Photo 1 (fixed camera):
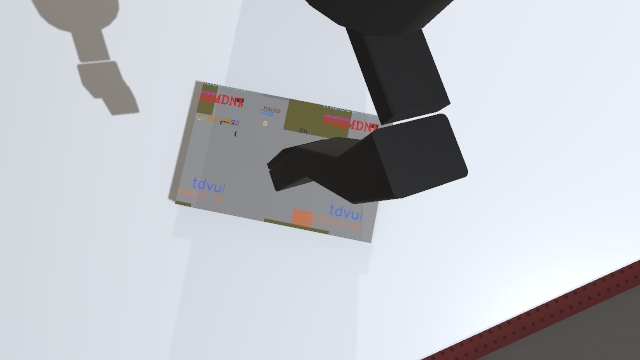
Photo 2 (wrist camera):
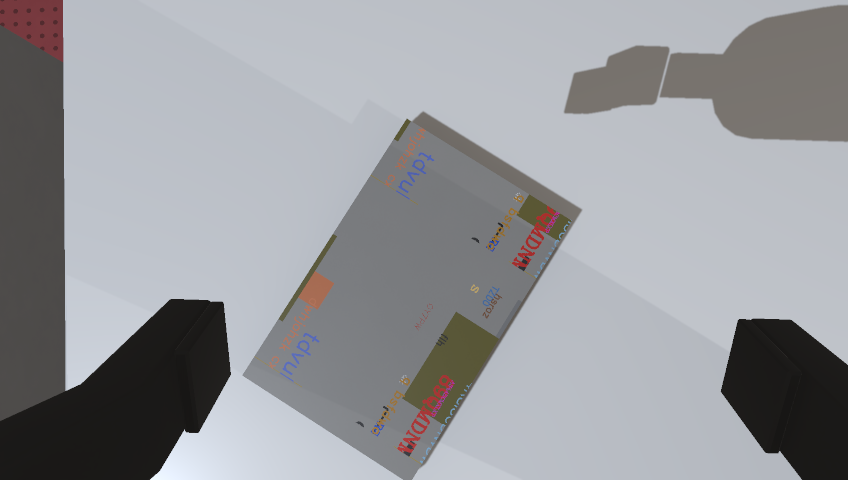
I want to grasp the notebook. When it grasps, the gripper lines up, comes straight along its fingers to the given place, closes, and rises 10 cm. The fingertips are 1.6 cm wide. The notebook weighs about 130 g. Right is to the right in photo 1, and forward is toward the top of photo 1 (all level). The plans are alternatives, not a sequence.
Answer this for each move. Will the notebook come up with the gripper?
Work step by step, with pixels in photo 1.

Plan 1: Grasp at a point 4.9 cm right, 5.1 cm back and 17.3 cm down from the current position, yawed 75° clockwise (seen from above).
Open fingertips: (294, 241) and (404, 167)
Their height above the table: 0.8 cm
Way in: clear.
The fingers overlap it by 0.9 cm from their tips.
They meet a corner or a slope.
That's too steep for friction to hold.
Answer: No.

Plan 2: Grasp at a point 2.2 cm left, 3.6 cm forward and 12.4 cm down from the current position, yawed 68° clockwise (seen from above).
Open fingertips: (185, 113) and (300, 19)
Their height above the table: 5.7 cm
Way in: clear.
Between the pads: nothing. They close 4.6 cm short of it.
Answer: No.
